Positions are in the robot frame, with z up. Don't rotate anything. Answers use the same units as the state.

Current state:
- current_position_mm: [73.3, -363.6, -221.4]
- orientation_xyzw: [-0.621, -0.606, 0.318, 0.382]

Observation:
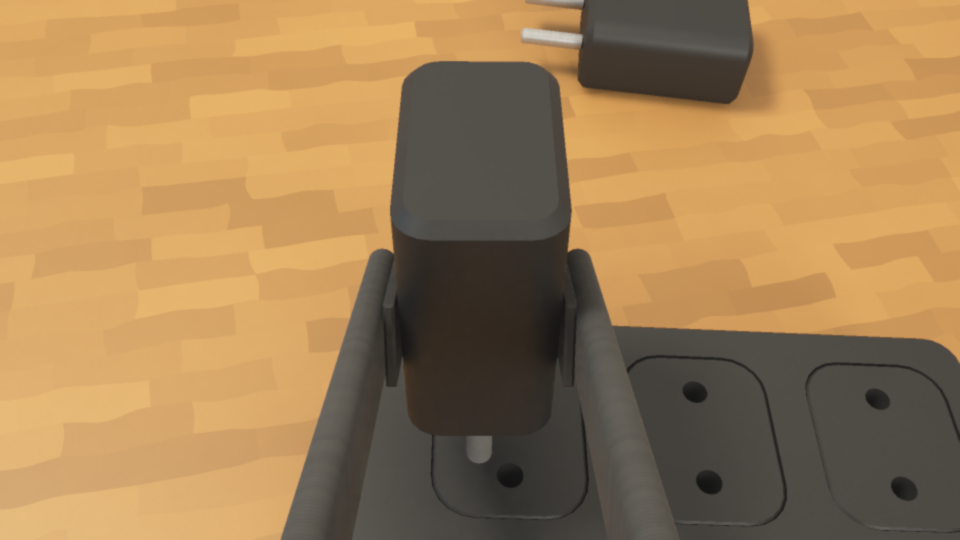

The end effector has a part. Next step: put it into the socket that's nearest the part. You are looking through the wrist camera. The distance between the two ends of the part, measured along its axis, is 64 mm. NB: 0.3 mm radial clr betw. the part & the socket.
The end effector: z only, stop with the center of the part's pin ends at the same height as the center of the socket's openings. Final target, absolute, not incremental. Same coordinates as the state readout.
[73.3, -363.6, -225.3]
